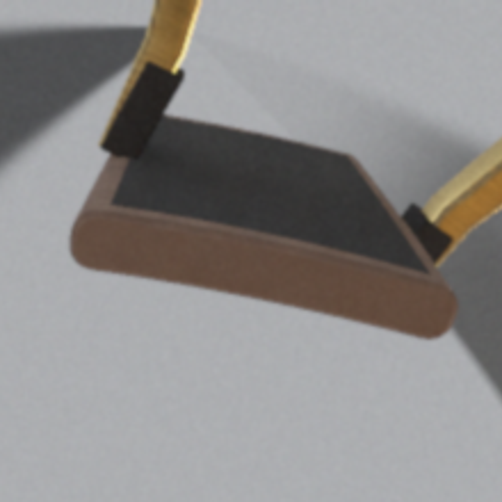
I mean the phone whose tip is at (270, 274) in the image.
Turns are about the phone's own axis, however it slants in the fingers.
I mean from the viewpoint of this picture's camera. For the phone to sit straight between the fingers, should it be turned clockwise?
yes
